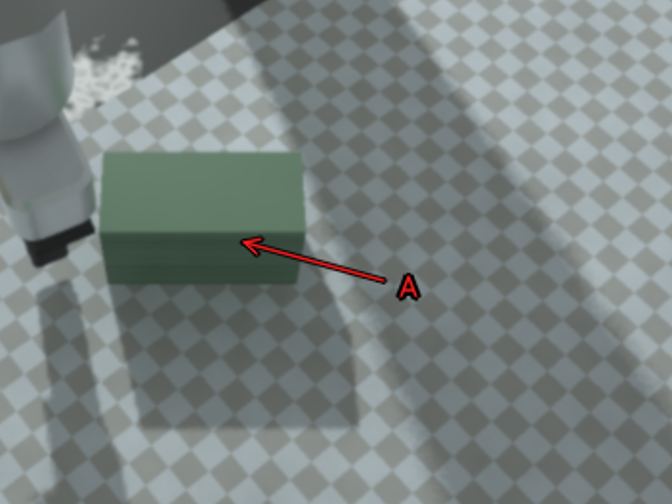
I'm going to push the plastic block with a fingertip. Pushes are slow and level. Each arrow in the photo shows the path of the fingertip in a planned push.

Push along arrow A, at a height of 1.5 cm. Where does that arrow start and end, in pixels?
From (383, 280) to (244, 242)

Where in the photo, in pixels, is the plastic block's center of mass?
(202, 219)

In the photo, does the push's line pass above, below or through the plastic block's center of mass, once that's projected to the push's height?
Through it

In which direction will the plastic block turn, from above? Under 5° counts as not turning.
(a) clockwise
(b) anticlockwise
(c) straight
c
